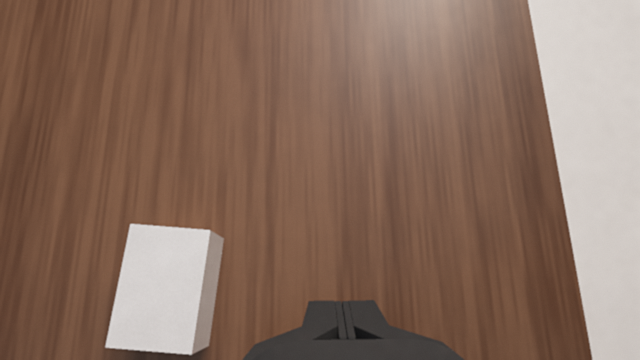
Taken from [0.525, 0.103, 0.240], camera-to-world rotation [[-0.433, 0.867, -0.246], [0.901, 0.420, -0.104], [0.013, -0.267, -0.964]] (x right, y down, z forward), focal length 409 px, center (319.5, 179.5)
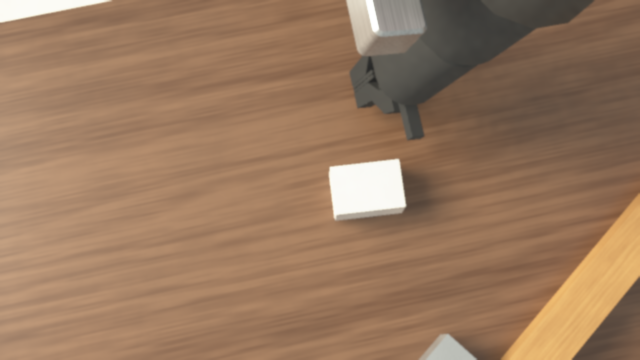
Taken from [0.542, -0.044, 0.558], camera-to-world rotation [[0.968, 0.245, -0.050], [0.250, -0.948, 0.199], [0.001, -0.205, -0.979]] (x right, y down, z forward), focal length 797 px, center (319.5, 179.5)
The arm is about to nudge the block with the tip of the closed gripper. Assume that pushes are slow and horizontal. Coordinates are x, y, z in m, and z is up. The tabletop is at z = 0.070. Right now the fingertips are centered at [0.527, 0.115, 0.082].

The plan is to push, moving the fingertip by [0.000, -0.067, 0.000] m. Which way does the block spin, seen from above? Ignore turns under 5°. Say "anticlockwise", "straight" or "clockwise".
anticlockwise

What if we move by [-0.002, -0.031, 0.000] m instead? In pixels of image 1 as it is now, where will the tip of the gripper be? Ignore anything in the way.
[269, 271]

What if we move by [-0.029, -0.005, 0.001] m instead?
[361, 236]

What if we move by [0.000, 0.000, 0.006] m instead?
[342, 313]
